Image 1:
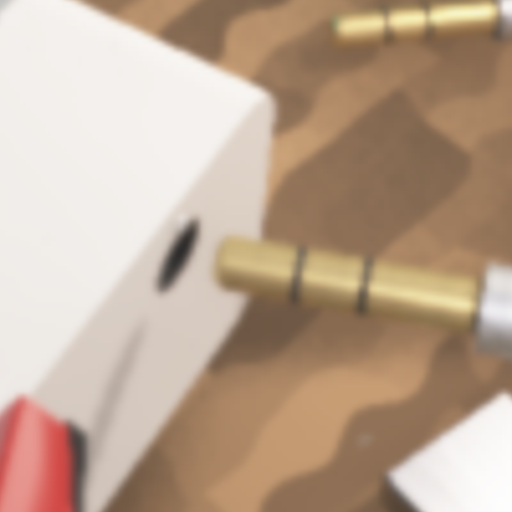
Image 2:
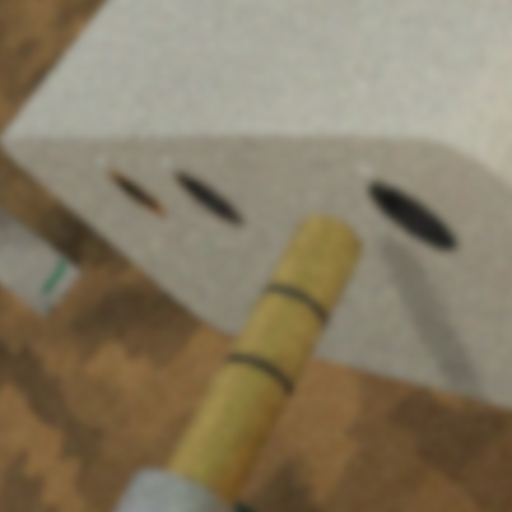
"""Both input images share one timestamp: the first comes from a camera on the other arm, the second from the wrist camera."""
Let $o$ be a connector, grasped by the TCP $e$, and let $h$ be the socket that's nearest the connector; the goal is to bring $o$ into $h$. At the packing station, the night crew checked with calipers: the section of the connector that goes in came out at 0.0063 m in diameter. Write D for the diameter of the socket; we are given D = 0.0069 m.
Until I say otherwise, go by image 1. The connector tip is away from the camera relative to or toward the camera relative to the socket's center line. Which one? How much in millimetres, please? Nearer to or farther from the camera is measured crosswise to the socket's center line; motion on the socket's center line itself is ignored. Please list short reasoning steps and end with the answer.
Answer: Image 1: tip at [216, 260], socket at [178, 255]
Image 2: tip at [335, 231], socket at [412, 216]
Let g be the gap along the axis, d the offset away from image 1's camera, and s the offset downward in image 1
s ≈ -1.5 mm
In image 1 it looks 4.1 mm out along the axis: 0.96 g + 0.28 d = 4.1
In image 2 it looks -4.8 mm across the axis (right is positive): 1.0 d + 0.1 s = -4.8
Solving: g = 5.6 mm, d = -4.6 mm
Answer: 4.6 mm toward
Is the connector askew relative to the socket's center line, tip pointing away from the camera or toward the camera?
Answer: toward
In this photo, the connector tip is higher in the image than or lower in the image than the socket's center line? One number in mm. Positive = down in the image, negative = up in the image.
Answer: -1.5
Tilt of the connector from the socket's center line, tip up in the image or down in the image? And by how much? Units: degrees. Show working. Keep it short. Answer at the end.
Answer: Tip at [216, 260]
30 mm back along its center line: [481, 307]
If it were straight, that would be at [454, 382]
The difference has a component of 79.6 px up in the image
At about 9.11 px/mm, that's 79.6 / 9.11 = 8.7 mm
Its tail end leans asin(8.7 / 30) = 17° that way, so its tip points down in the image
Answer: 17° down
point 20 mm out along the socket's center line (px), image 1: [329, 333]
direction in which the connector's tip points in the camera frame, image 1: [-0.97, -0.16, 0.16]
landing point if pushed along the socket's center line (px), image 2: [370, 182]
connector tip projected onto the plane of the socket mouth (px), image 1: [174, 239]
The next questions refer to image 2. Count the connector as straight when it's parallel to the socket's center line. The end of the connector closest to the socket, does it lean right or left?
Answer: It leans left.
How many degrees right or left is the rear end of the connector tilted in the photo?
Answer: 7° right.
